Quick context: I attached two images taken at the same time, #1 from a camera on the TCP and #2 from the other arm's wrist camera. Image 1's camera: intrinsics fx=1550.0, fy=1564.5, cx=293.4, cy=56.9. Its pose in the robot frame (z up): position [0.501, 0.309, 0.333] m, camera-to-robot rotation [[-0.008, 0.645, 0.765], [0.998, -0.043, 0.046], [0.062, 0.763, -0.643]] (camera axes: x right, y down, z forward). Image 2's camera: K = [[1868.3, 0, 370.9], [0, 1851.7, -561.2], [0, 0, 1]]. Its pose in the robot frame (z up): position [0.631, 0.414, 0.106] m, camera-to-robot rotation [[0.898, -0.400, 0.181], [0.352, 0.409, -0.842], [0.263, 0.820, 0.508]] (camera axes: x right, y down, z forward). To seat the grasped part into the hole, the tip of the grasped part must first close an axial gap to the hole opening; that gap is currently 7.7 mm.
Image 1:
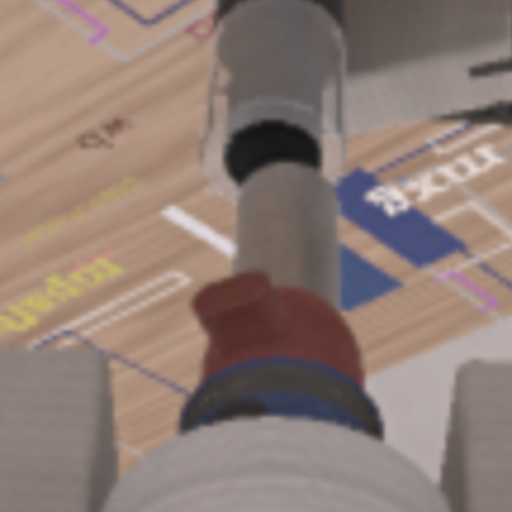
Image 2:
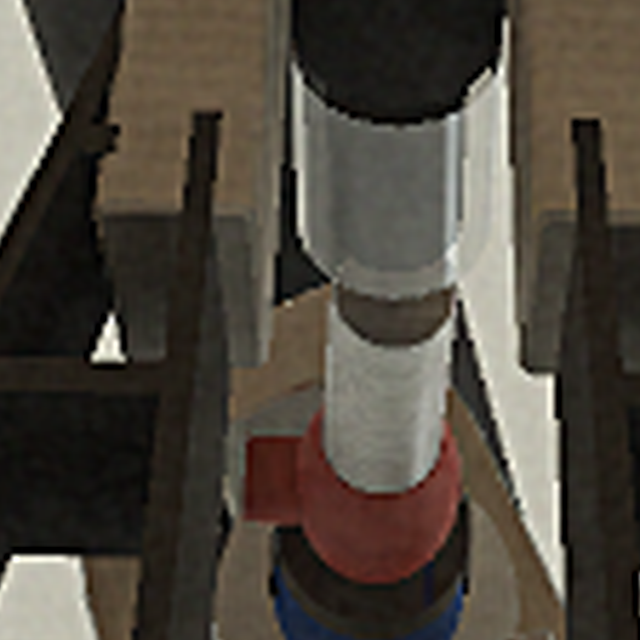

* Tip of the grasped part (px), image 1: [287, 201]
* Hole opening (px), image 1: [273, 159]
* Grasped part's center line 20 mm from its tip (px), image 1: [283, 335]
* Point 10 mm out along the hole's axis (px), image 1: [270, 222]
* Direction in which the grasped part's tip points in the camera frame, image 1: [0.02, -0.53, 0.85]
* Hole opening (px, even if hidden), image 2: [394, 213]
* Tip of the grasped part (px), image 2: [393, 293]
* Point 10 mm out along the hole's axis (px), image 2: [393, 290]
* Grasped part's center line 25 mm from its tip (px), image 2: [377, 474]
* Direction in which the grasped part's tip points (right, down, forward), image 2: [0.05, -0.87, -0.49]
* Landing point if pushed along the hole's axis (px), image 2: [394, 233]
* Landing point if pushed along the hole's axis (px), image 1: [289, 154]
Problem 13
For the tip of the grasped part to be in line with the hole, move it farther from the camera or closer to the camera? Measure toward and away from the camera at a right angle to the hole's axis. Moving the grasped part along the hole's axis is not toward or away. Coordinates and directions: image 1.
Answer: Farther
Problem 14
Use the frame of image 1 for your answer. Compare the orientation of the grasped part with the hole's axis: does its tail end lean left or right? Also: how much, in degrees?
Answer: 0.1° right
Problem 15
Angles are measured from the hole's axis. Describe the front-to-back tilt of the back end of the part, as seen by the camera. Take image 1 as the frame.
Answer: Leaning toward the camera
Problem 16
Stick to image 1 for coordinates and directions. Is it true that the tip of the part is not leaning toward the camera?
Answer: Yes
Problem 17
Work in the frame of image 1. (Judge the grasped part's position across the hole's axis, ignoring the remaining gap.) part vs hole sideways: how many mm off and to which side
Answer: 1.7 mm, right
